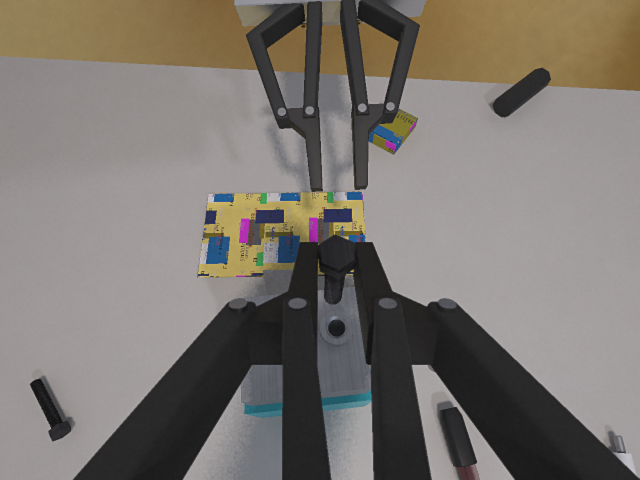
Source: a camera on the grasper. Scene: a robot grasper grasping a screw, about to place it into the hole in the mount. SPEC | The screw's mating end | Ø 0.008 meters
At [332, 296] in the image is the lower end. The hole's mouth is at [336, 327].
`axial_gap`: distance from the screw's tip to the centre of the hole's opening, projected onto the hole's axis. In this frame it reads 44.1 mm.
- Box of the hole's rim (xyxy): [328, 318, 345, 335]
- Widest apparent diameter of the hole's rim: 18 px
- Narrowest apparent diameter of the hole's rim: 17 px
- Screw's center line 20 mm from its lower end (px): [334, 280]
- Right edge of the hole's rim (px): [345, 327]
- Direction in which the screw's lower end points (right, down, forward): [0.00, 0.44, 0.90]
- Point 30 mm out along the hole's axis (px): [338, 312]
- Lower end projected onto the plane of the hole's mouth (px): [331, 321]
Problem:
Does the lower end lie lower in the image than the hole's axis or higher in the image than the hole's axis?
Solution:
Higher
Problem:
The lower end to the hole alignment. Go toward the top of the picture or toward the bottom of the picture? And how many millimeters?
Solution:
3.1 mm down
